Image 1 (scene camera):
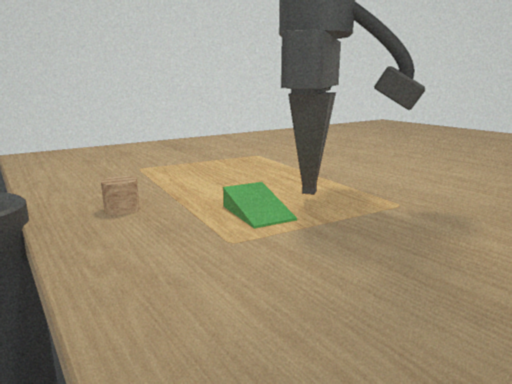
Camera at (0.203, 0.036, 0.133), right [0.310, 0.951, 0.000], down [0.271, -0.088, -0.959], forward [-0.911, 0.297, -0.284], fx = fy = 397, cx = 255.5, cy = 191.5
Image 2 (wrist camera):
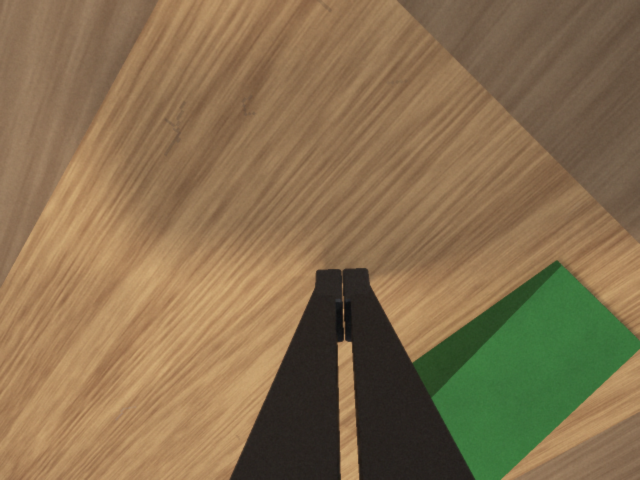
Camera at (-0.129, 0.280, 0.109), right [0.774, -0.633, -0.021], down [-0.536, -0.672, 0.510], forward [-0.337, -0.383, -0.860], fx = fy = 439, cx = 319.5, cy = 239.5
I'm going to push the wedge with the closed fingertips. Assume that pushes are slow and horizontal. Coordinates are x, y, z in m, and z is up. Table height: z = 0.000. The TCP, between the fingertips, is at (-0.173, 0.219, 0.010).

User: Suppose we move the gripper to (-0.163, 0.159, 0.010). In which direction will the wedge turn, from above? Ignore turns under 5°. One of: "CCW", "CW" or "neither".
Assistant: neither

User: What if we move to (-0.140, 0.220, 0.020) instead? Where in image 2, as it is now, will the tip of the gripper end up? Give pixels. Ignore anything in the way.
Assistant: (450, 245)
